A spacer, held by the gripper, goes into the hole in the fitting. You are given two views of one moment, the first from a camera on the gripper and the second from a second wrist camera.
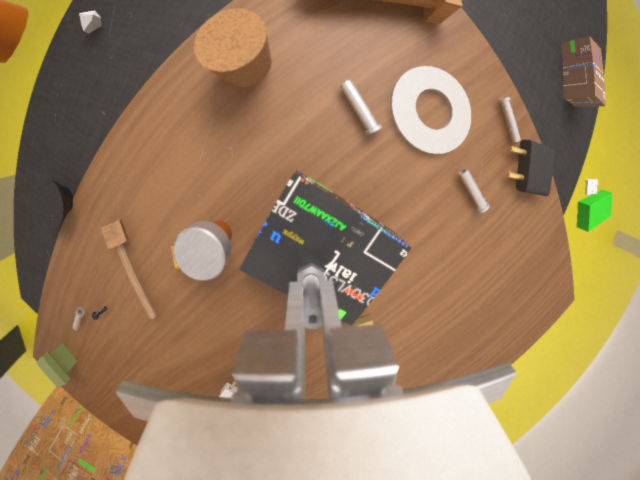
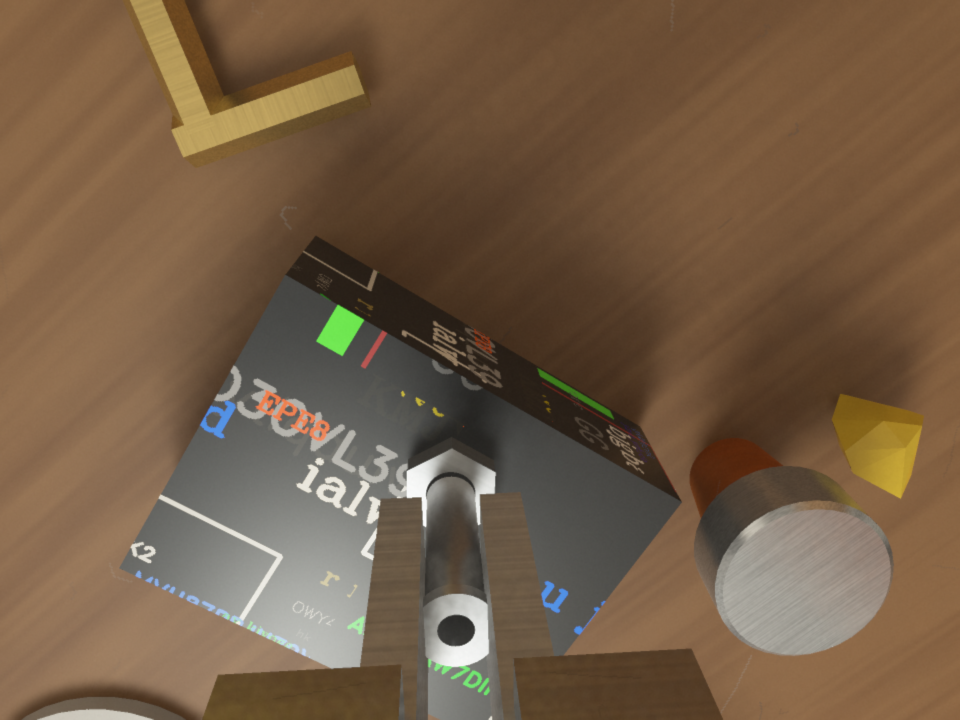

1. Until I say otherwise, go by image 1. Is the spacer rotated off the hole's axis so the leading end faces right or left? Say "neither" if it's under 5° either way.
neither
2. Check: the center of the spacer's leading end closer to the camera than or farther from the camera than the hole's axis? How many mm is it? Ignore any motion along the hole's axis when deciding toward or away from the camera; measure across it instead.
0.1 mm closer
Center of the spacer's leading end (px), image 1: (311, 281)
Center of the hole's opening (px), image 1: (311, 280)
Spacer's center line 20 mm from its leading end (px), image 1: (312, 302)
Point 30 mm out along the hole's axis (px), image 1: (313, 314)
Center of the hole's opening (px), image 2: (450, 494)
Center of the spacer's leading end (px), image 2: (450, 498)
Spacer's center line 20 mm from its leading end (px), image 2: (453, 571)
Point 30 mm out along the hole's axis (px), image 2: (452, 611)
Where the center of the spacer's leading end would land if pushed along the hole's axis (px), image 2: (450, 494)
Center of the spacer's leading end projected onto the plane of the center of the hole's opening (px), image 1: (311, 280)
